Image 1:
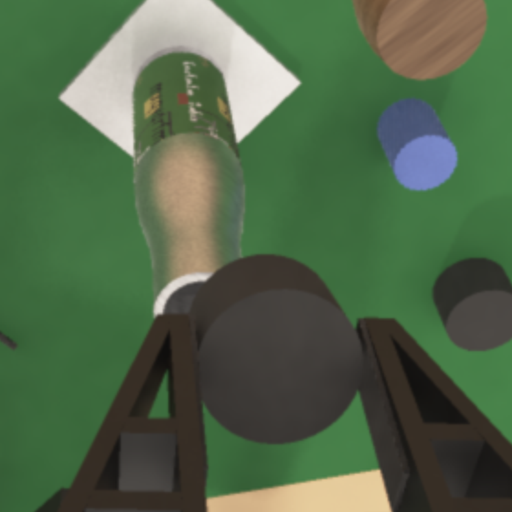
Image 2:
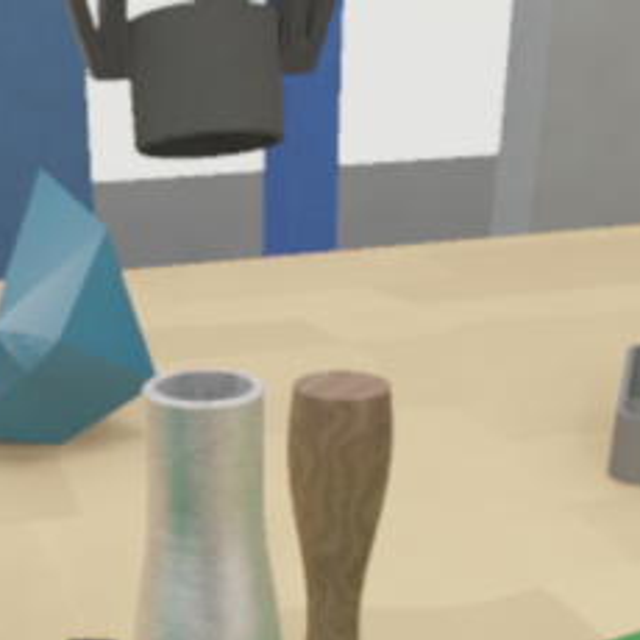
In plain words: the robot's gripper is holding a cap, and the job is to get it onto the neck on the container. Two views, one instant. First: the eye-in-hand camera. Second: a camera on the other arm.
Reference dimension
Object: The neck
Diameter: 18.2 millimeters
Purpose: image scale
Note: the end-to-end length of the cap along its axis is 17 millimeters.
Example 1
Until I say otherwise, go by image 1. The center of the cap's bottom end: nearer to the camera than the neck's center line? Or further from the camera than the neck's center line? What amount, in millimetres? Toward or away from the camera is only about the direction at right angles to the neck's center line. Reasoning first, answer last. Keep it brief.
Image 1: leading end at [261, 325], neck at [202, 313]
Image 2: leading end at [209, 146], neck at [203, 385]
Let g be the gap along the axis, d the offset away from image 1's camera, and s the offset to the right in image 1
s ≈ 9.6 mm
In image 1 it looks 2.8 mm out along the axis: 0.6 g + 0.8 d - 0.03 s = 2.8
In image 2 it looks 35.3 mm out along the axis: 0.95 g - 0.27 d + 0.12 s = 35.3
Solving: g = 30.5 mm, d = -19.0 mm
So: Nearer, 19.0 mm
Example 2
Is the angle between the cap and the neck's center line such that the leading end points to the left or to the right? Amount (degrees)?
Left, 3°
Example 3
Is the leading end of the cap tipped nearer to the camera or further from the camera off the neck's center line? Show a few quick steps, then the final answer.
If it were straight, the cap would be seen about 38° from end-on
It's seen about 21° from end-on
Its tail end leans 38 - 21 = 17° nearer to the camera, so its leading end points further from the camera
So: Further
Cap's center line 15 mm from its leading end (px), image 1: [276, 362]
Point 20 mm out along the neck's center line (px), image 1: [209, 382]
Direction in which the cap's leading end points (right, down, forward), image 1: [0.01, -0.34, 0.94]
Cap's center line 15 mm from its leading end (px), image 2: [202, 39]
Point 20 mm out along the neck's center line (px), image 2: [201, 247]
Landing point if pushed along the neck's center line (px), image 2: [212, 345]
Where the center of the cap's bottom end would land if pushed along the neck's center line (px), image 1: [242, 220]
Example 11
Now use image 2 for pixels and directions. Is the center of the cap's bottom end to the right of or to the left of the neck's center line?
Right
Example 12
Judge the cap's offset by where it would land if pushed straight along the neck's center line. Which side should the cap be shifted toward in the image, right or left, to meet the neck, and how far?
Left, 1.4 mm
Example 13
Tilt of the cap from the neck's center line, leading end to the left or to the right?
Right
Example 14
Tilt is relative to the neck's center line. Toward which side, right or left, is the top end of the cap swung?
left
